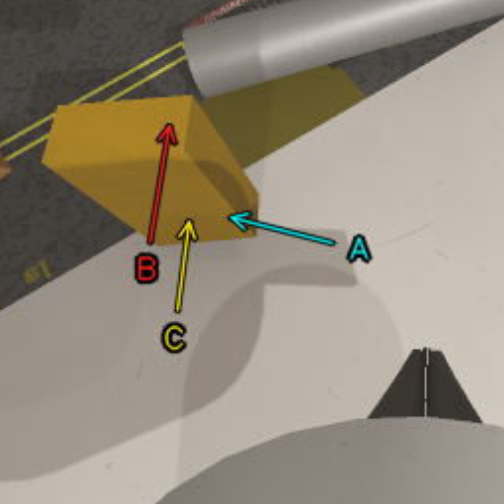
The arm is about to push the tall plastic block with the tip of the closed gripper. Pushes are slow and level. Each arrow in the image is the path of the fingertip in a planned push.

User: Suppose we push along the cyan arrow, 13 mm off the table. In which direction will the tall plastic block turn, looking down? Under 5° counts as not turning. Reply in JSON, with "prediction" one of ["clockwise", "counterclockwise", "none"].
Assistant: {"prediction": "none"}
